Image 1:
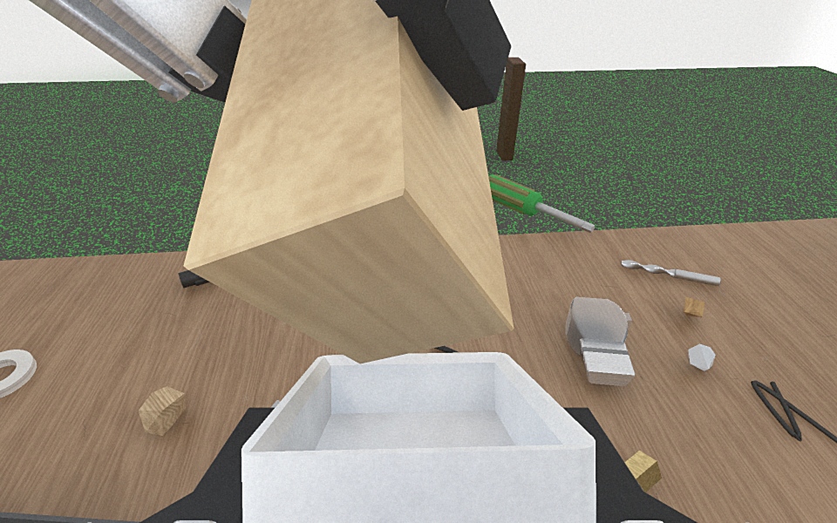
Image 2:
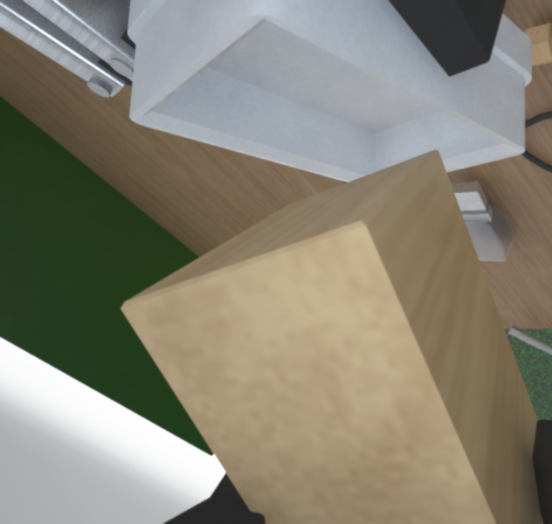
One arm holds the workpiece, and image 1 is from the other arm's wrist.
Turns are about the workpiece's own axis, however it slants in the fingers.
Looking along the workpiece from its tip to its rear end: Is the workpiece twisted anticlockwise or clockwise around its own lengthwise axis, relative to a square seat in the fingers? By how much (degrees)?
11.2° clockwise
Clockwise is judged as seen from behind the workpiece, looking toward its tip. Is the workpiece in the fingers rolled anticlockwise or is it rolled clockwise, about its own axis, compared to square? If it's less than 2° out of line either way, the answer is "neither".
anticlockwise
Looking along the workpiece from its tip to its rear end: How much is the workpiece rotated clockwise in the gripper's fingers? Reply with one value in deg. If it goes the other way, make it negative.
11.2
